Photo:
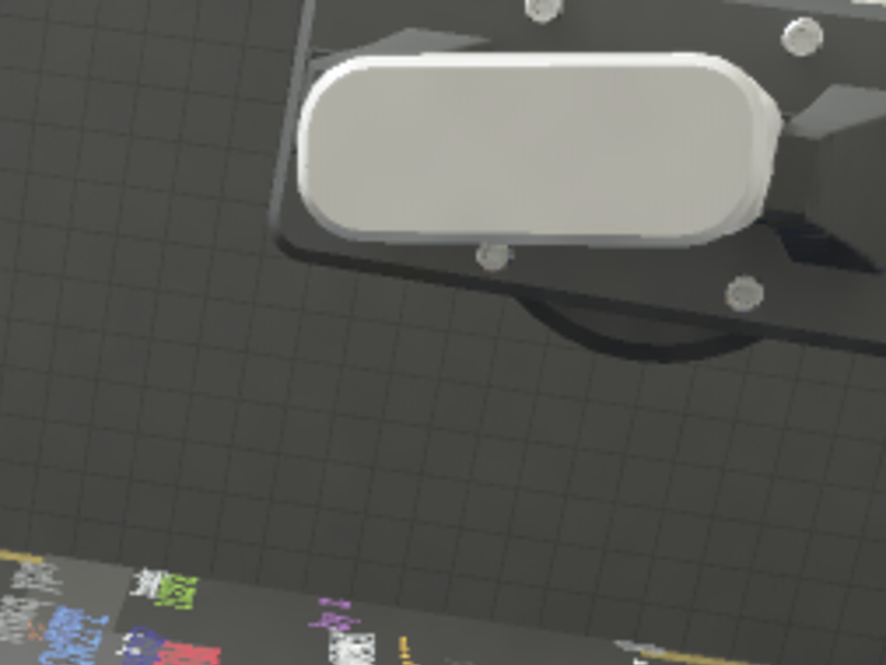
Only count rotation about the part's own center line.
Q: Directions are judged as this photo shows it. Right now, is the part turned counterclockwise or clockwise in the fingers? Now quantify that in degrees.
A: counterclockwise, 8 deg
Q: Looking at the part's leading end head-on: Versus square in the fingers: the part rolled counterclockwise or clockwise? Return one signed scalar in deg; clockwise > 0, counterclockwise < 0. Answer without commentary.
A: -8
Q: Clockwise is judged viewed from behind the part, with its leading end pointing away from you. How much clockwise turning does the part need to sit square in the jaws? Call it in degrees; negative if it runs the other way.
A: -8
